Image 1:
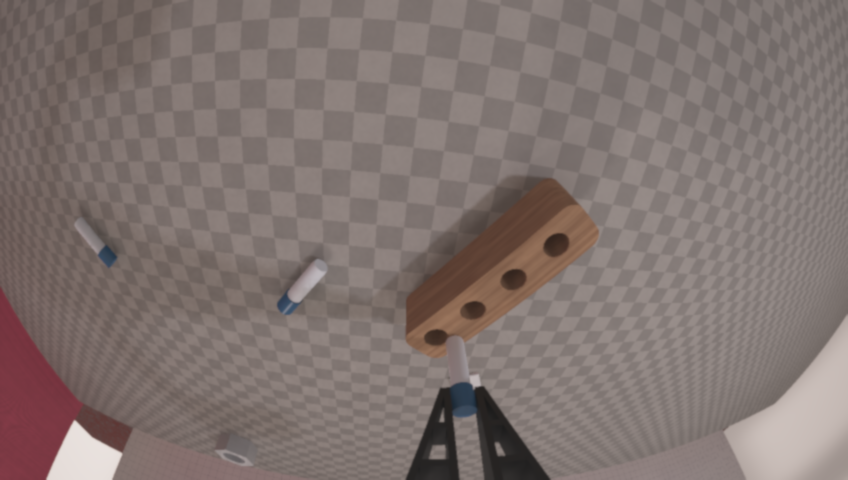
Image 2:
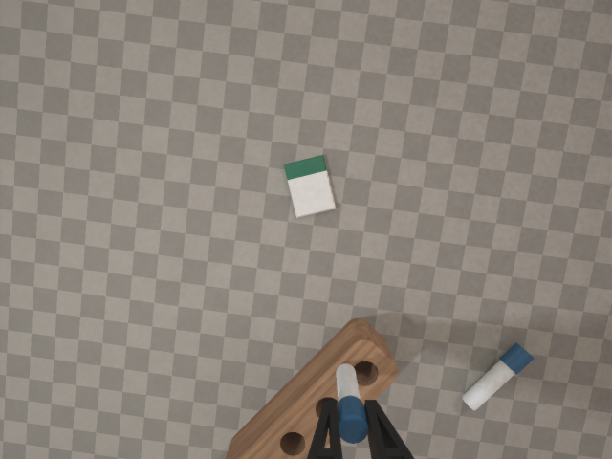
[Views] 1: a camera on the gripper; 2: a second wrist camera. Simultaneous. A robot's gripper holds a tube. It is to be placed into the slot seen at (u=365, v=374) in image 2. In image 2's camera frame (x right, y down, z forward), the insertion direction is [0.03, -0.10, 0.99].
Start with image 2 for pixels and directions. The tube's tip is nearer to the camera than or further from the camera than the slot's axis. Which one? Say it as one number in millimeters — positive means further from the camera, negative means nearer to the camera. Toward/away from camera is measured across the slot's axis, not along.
-3
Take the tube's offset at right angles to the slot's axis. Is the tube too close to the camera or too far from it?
Too close
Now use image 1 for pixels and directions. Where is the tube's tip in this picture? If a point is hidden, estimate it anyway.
[454, 340]
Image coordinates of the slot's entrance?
[436, 337]
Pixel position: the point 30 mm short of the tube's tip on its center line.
[462, 395]
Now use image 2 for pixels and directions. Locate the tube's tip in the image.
[345, 372]
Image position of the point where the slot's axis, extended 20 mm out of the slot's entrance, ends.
[372, 400]
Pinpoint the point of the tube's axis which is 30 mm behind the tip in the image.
[351, 415]
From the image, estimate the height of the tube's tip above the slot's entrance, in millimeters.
1 mm
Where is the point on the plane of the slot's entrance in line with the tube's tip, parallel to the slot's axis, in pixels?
[345, 370]
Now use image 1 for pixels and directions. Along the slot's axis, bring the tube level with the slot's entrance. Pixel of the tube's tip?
[454, 339]
